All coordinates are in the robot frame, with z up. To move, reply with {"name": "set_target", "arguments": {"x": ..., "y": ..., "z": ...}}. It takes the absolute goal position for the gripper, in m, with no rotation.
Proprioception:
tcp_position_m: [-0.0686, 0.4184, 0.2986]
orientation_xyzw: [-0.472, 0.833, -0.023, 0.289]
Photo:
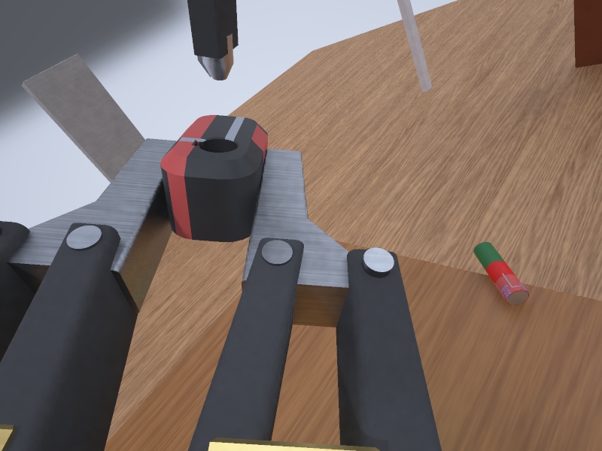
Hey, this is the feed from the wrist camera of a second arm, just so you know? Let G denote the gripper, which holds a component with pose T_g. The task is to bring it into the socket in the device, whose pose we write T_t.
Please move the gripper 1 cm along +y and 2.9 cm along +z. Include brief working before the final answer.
Now at [-0.0686, 0.4184, 0.2986]
Move by [0.0000, 0.0100, 0.0290]
x: -0.0686 + 0.0000 = -0.0686
y: 0.4184 + 0.0100 = 0.4284
z: 0.2986 + 0.0290 = 0.3276
Answer: {"name": "set_target", "arguments": {"x": -0.0686, "y": 0.4284, "z": 0.3276}}
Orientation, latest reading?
[-0.472, 0.833, -0.023, 0.289]
